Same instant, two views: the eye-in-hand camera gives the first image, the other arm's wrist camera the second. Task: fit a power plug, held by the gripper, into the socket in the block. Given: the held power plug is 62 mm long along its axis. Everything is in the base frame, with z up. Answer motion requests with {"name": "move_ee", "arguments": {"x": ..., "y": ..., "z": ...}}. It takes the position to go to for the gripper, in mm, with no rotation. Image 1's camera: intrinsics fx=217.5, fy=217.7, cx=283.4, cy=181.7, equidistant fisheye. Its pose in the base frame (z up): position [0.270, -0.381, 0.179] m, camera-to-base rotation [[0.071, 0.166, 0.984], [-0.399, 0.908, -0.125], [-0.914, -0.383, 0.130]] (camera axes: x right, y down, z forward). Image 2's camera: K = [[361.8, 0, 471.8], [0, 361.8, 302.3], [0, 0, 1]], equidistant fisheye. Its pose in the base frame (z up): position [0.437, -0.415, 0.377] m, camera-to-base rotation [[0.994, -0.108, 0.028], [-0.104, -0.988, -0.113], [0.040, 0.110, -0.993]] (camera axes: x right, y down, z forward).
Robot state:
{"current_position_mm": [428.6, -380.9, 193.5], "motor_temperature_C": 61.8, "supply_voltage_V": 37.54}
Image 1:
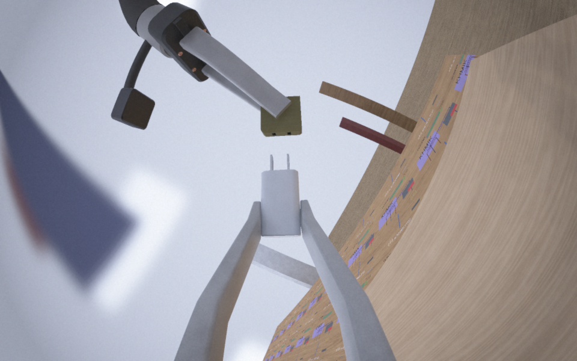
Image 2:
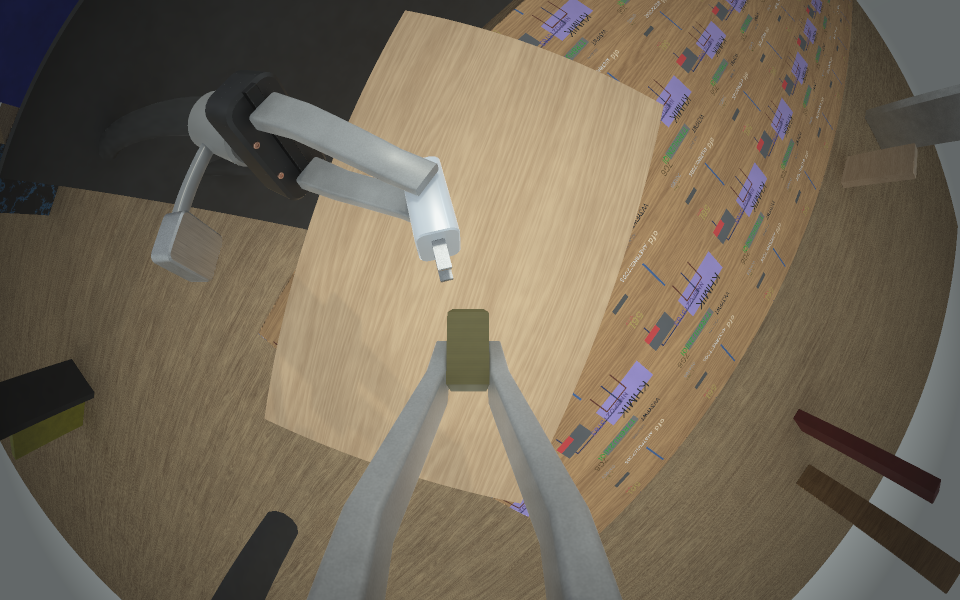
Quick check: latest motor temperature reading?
61.8 C
